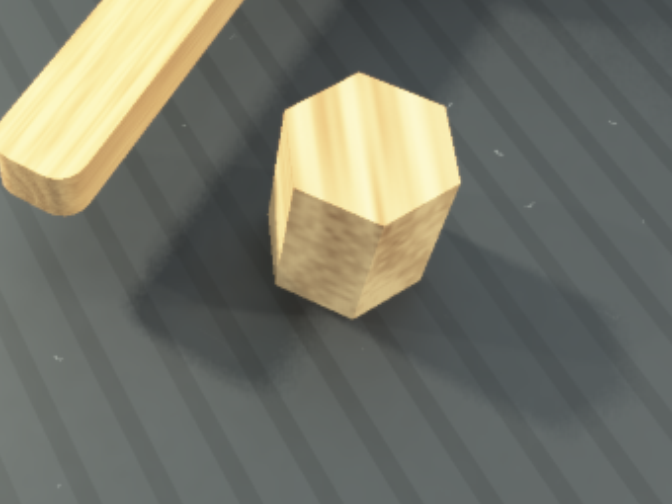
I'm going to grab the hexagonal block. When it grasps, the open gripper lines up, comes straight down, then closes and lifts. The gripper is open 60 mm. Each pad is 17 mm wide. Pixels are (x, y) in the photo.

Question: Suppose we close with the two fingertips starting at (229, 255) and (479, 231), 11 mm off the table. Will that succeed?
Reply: Yes.
